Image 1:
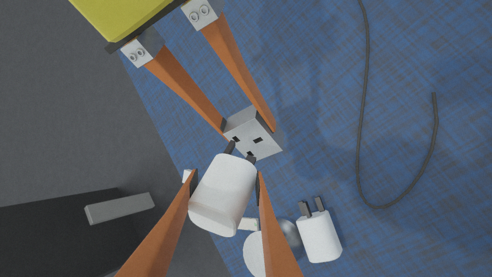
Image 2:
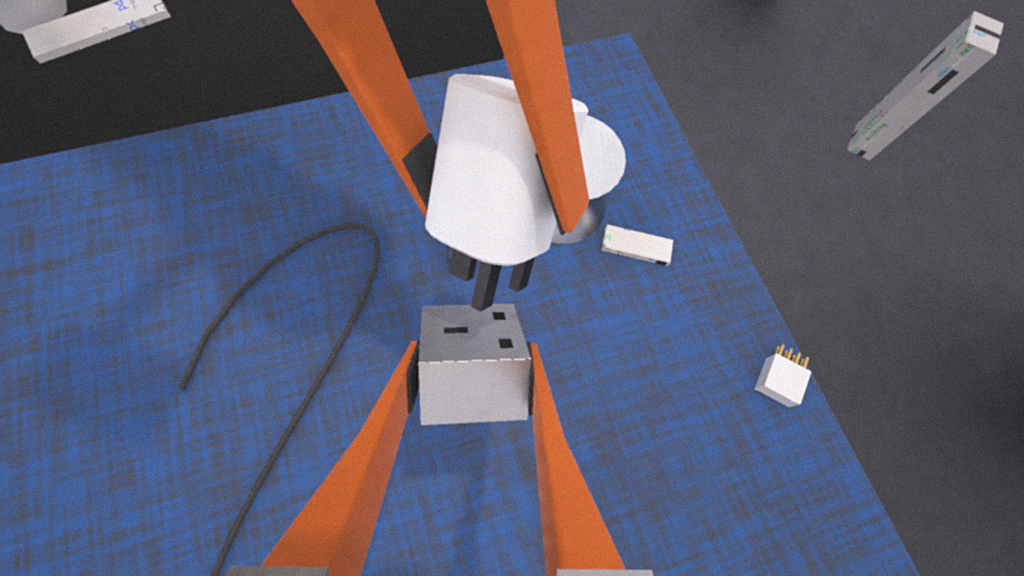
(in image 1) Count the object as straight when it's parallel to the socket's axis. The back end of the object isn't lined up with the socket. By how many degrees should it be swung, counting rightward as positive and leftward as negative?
+11°
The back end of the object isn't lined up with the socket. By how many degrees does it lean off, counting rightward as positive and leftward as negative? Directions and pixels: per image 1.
-11°
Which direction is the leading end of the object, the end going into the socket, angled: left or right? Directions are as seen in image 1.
right
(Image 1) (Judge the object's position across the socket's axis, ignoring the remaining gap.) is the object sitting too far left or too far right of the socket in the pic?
too far left
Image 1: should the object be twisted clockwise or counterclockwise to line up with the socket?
counterclockwise
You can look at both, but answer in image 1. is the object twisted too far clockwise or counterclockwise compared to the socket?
clockwise
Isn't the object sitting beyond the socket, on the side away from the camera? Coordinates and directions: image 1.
No
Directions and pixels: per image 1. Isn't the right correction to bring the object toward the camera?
No
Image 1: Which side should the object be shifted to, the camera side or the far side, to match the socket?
The far side, 5.0 mm.
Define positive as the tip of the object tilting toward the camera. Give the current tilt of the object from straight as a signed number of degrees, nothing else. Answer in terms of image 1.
3
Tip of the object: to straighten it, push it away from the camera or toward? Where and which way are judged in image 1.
Away
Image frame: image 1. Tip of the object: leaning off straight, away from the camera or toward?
Toward
